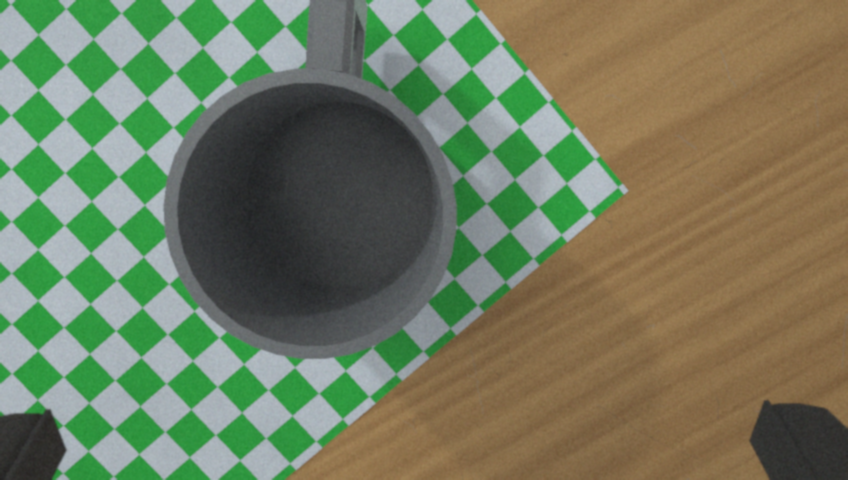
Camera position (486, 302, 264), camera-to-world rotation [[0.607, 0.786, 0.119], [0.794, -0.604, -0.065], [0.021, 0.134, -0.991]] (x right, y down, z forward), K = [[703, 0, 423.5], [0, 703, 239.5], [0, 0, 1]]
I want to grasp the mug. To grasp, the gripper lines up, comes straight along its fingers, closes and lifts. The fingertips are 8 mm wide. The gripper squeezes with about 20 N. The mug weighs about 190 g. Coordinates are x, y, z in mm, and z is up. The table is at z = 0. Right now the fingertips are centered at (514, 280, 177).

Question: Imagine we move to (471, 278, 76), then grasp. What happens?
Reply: It's held firmly, and lifts cleanly.
